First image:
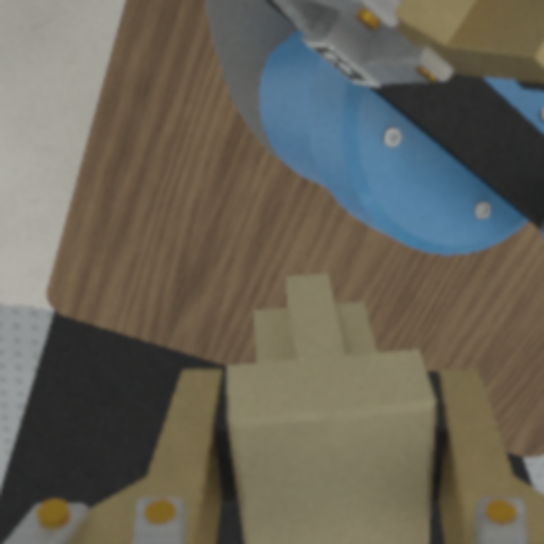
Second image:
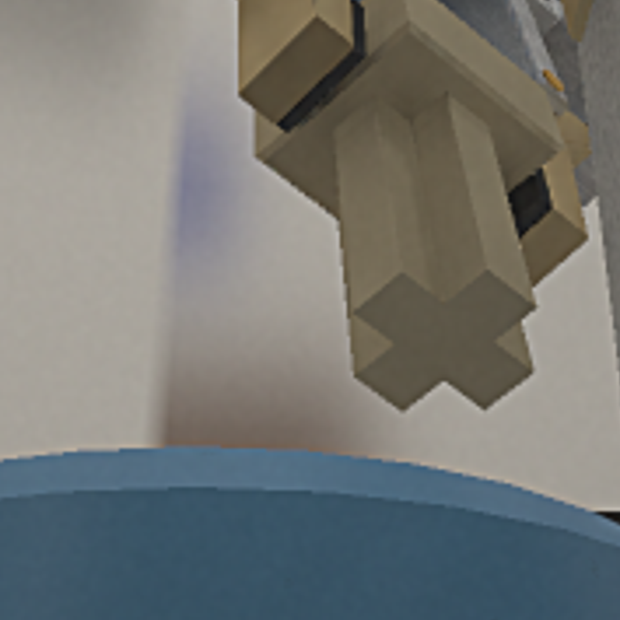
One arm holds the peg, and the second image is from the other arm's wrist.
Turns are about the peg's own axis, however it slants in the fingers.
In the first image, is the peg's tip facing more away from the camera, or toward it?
Away

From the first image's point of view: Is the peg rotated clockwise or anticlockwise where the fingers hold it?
Anticlockwise

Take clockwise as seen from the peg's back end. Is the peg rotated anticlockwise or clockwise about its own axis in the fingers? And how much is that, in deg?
Anticlockwise, 2°
